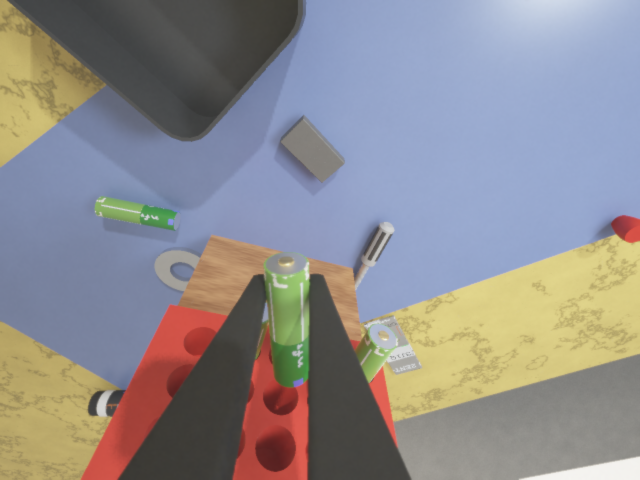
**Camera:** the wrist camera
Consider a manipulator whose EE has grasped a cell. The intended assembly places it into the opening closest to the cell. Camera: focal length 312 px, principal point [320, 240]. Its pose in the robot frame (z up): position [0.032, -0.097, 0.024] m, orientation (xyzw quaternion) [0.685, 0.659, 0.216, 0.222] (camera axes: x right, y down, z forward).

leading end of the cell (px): [291, 371]
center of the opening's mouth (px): [280, 396]
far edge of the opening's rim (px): [288, 380]
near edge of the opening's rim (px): [273, 413]
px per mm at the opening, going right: 1.9
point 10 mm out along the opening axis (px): [285, 386]
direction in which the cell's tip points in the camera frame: [-0.01, 0.88, 0.48]
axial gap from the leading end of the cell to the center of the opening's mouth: 23 mm
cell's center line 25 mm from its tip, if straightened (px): [305, 342]
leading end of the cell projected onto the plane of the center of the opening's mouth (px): [281, 394]
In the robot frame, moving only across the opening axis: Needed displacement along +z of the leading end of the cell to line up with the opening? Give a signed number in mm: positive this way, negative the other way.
1
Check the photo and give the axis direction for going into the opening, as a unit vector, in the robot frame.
[0.94, -0.33, 0.00]
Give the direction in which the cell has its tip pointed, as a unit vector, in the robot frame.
[0.99, -0.05, 0.13]
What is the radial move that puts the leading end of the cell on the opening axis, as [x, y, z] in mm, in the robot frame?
[0.0, -0.1, 0.8]
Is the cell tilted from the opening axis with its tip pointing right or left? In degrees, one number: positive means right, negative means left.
18
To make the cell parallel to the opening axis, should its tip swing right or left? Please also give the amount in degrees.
18 degrees left
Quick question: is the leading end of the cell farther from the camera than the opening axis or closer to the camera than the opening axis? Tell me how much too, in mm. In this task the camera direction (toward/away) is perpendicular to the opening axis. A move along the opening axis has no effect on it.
1 mm farther
